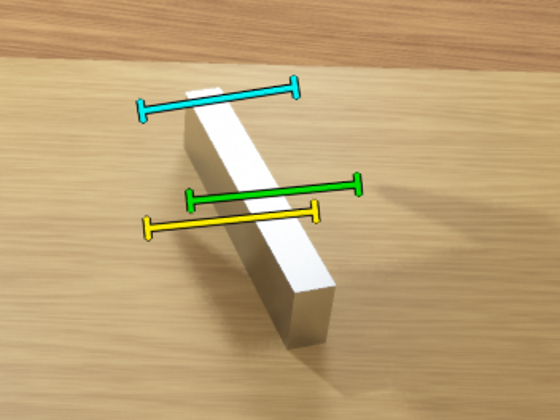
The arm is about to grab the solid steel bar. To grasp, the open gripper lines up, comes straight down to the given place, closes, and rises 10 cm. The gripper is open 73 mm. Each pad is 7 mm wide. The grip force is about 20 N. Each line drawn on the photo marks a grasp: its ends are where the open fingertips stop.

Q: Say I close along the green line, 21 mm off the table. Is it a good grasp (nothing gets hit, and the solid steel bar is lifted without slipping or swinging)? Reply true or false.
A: true
